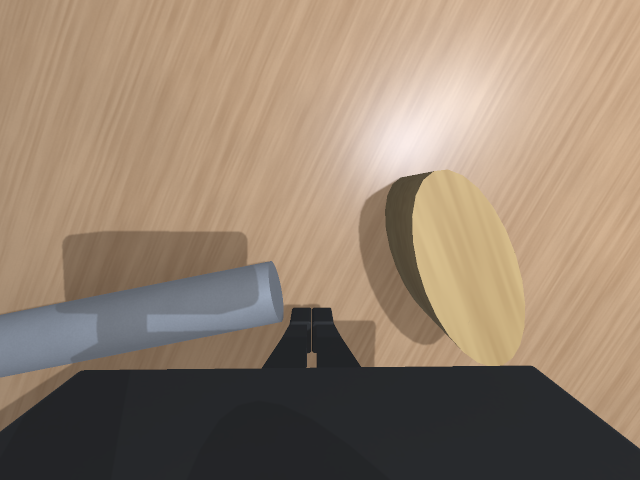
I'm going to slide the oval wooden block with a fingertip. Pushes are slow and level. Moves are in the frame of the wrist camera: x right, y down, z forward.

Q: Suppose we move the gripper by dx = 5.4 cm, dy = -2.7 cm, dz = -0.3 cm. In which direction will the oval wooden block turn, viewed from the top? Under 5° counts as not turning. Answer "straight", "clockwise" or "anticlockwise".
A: straight

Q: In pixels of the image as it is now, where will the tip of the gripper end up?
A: (427, 264)

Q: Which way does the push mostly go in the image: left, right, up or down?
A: right

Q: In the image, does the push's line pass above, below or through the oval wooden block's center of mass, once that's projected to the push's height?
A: Through it

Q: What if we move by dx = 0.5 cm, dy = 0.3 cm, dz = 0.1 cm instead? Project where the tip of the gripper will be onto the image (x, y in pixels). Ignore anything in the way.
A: (321, 327)
